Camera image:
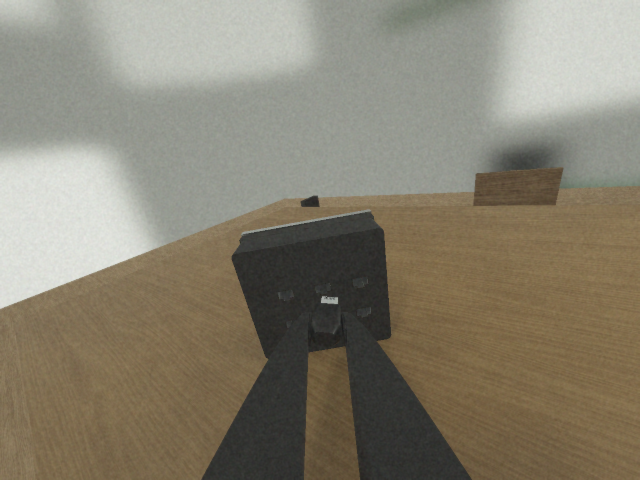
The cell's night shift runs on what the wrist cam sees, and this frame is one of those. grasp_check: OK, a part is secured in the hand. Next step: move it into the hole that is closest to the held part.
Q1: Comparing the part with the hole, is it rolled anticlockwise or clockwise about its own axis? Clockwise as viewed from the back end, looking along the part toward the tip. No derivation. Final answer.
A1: clockwise
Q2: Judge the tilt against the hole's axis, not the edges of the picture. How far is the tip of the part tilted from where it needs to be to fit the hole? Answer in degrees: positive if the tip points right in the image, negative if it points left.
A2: +9.2°
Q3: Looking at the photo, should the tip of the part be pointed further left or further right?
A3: It should be pointed further left.
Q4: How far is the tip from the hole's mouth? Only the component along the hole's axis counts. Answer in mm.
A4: 15 mm
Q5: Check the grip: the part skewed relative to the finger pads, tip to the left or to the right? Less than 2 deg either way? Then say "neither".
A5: right
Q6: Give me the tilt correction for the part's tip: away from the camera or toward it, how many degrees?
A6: Toward the camera, 6.1°
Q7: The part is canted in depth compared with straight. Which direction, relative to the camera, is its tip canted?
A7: Away from the camera
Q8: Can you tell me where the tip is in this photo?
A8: (330, 300)
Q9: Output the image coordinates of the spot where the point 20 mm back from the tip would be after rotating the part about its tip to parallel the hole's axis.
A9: (332, 319)
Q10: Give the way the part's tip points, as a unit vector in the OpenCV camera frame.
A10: [0.13, -0.29, 0.95]
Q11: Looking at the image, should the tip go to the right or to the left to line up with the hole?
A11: left
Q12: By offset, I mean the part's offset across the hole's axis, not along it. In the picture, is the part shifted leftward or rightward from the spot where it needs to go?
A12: It's shifted rightward.
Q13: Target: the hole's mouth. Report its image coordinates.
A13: (322, 288)
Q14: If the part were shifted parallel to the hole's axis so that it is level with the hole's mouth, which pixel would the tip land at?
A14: (328, 289)
